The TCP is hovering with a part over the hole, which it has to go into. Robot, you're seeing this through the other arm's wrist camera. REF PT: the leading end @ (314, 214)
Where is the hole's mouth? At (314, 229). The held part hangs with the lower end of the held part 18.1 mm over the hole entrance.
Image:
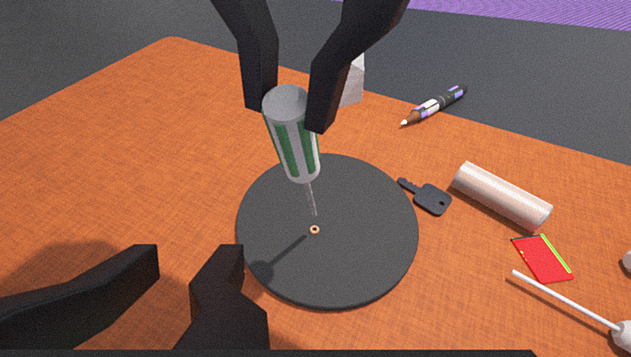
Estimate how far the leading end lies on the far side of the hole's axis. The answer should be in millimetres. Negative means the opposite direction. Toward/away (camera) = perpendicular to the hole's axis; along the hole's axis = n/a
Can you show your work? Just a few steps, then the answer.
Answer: Leading end at (314, 214), hole at (314, 229)
Gap along the axis ≈ 18.1 mm
Pushed straight in, it lands at (313, 230)
Its miss has a component of 1.2 px closer to the camera
Scale that way ≈ 1.31 px/mm
Offset = 1.2 / 1.31 = 0.9 mm
Answer: -0.9

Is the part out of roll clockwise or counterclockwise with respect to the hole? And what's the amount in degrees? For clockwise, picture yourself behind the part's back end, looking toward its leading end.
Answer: Unclear from this view: probably between 41° clockwise and 16° counterclockwise. I'd look again from closer, or from another side.

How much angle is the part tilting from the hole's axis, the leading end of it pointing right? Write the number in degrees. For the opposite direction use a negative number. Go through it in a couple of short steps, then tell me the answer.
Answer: Leading end at (314, 214)
50 mm back along its center line: (304, 176)
If it were straight, that would be at (317, 155)
The difference has a component of 11.4 px left
At about 2.1 px/mm, that's 11.4 / 2.1 = 5.4 mm
Its back end leans asin(5.4 / 50) = 6° that way, so its leading end points right
Answer: 6

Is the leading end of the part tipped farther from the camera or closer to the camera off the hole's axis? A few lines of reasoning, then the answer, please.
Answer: If it were straight, the part would be seen about 35° from end-on
It's seen about 21° from end-on
Its back end leans 35 - 21 = 14° closer to the camera, so its leading end points farther from the camera
Answer: farther

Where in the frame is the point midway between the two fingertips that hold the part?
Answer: (289, 114)

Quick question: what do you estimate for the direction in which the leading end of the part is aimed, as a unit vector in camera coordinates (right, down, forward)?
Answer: [0.09, 0.46, 0.88]

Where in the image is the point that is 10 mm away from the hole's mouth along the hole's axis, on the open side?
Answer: (315, 220)

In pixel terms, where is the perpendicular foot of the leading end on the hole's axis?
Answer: (315, 213)
